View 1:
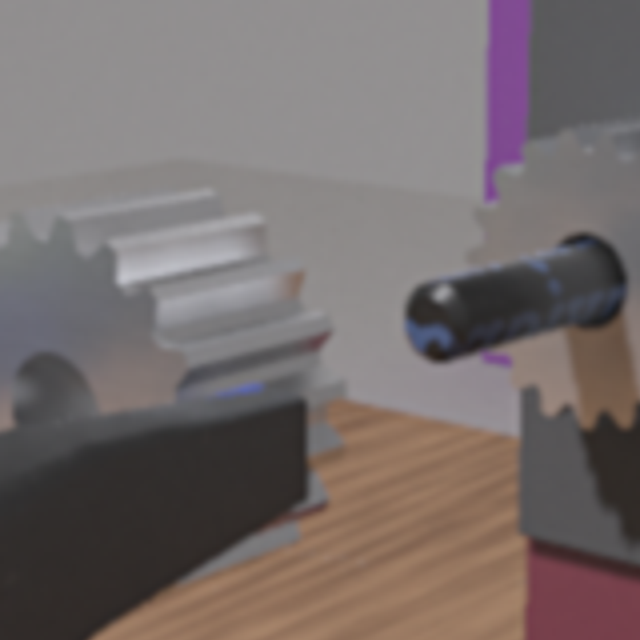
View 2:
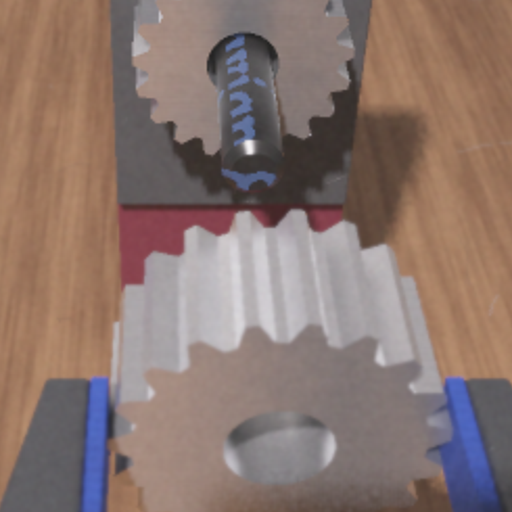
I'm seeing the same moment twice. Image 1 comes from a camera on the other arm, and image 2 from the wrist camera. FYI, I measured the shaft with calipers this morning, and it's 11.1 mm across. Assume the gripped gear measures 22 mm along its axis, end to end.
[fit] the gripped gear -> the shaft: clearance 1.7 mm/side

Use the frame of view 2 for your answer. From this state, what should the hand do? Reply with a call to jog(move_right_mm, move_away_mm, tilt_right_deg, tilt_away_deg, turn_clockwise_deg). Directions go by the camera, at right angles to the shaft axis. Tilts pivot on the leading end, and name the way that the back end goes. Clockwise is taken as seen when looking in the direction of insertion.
jog(0.5, 0.8, 0, 0, 0)
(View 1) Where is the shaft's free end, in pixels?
[428, 325]
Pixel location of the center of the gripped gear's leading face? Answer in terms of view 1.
[202, 379]
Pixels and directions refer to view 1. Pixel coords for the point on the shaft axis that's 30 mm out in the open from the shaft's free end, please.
[272, 367]
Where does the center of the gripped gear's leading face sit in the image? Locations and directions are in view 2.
[267, 332]
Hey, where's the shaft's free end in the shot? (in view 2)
[254, 172]
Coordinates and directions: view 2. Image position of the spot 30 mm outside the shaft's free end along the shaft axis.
[265, 285]
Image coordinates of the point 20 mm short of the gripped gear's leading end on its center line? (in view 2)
[277, 437]
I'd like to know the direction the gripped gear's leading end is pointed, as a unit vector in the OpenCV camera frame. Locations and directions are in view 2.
[0.00, -0.65, 0.76]
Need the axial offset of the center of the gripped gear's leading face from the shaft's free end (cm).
4.12 cm
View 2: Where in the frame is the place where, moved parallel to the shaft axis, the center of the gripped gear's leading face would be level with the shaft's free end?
[250, 168]
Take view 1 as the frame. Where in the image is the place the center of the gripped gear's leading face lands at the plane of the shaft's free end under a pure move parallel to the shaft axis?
[424, 319]
